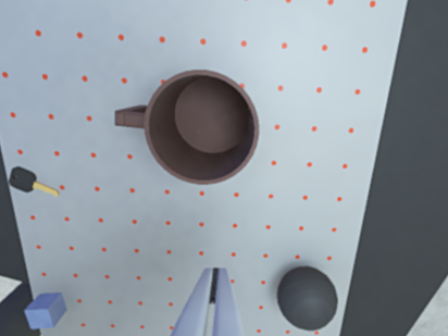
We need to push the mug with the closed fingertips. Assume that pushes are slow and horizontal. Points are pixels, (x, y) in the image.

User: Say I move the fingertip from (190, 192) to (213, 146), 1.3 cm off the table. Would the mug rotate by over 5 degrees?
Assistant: Yes.
